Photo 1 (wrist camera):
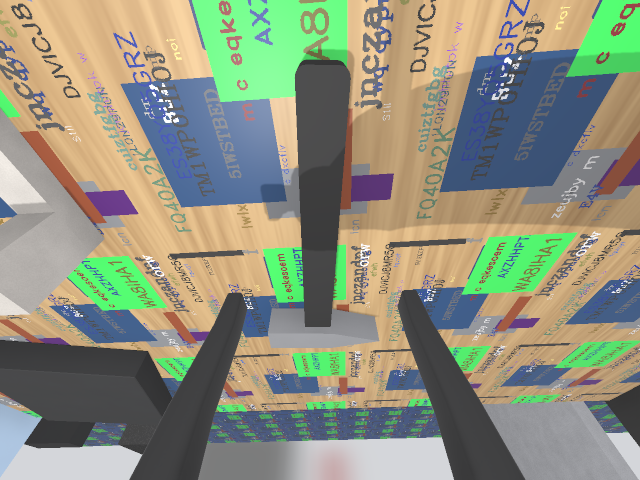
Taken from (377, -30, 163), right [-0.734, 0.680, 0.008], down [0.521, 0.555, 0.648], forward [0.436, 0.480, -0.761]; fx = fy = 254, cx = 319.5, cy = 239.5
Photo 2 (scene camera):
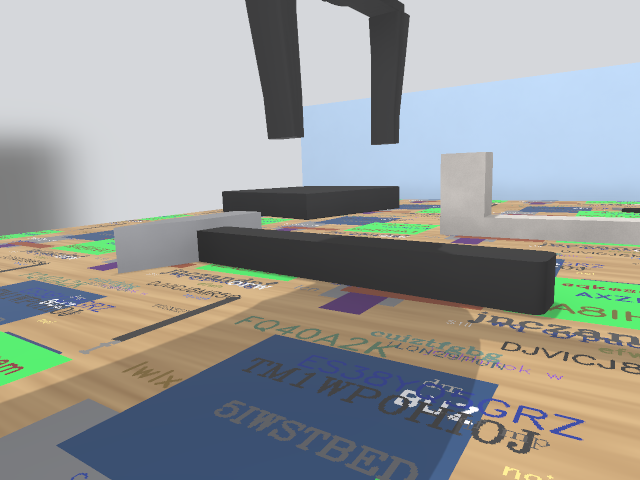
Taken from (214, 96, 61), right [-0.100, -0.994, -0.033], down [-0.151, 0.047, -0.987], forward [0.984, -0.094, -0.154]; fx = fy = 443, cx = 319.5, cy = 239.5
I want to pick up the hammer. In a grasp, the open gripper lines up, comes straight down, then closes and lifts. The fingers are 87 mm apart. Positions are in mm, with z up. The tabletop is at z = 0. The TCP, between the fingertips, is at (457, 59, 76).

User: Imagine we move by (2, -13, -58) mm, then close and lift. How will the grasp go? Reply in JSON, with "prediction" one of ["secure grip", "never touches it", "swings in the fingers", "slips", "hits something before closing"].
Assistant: {"prediction": "swings in the fingers"}
